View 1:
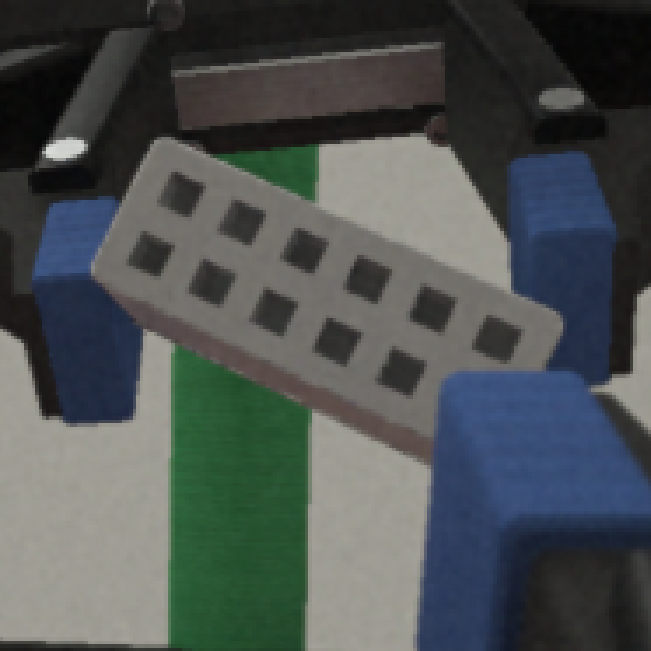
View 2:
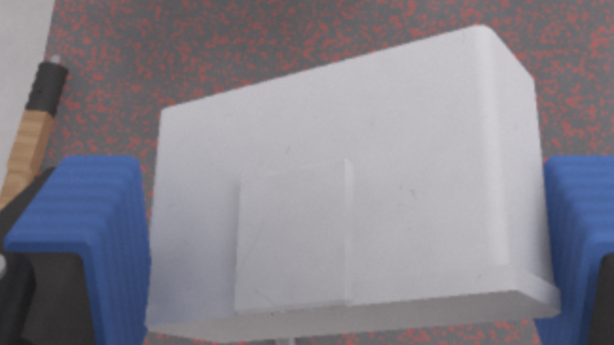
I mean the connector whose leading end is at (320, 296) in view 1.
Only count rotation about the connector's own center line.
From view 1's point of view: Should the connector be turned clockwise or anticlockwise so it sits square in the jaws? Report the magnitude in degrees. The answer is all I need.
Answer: anticlockwise, 30°
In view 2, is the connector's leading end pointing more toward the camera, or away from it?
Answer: away
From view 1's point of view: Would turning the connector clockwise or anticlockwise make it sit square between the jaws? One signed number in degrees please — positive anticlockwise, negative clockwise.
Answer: 30
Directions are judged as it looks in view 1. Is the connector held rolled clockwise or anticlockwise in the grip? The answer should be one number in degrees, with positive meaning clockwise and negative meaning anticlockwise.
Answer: 30
